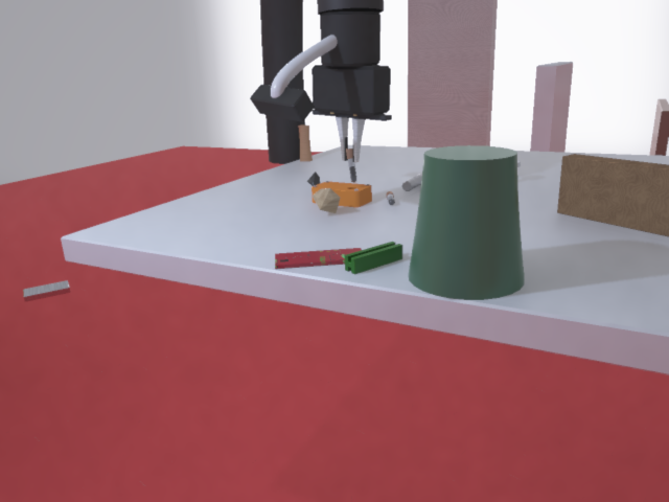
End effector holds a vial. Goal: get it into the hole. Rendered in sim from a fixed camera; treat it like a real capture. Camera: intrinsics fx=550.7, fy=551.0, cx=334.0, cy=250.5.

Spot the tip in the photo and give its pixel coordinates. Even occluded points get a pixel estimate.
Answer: x=354, y=182

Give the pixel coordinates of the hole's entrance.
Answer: x=352, y=188

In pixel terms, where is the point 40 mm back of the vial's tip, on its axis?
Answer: x=349, y=150

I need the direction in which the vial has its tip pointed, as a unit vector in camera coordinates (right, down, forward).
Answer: [0.14, 0.97, 0.20]

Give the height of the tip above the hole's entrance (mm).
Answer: 7.2 mm

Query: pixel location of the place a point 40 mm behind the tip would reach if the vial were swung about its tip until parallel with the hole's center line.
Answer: x=353, y=150

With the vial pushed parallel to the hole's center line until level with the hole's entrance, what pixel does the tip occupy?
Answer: x=354, y=188

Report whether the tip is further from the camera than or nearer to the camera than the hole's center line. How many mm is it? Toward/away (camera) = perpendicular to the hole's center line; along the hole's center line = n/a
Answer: Hard to tell from this view: probably between 15.0 mm nearer and 10.0 mm further. I'd look again from closer, or from another side.

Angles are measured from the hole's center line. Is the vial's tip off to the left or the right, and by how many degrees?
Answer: The right, 6.1°

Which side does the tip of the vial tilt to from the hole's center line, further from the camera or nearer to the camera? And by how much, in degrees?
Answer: Can't tell exactly from this view: probably between 26.0° nearer and 8.0° further. A closer look or another angle would help.
